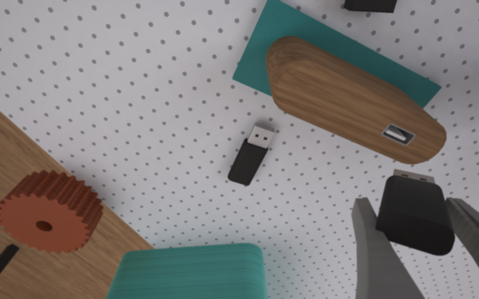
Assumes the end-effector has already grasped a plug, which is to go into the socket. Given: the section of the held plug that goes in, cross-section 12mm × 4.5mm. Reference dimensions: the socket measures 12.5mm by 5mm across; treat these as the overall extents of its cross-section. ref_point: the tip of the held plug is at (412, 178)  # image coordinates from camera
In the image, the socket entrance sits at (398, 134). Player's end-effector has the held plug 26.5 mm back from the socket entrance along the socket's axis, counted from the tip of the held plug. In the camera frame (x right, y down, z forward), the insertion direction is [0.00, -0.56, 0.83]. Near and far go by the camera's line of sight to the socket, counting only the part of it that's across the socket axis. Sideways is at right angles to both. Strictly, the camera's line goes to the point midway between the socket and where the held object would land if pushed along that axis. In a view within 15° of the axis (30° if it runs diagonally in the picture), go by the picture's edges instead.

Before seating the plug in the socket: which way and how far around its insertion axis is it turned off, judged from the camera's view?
counterclockwise 25°
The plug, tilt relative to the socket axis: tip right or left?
right
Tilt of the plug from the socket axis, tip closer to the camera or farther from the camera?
farther
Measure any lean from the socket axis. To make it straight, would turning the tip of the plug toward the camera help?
Yes
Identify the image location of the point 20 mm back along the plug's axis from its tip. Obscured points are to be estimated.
(412, 199)
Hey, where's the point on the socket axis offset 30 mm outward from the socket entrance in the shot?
(438, 181)
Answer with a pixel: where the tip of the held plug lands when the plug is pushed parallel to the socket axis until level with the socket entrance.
(381, 138)
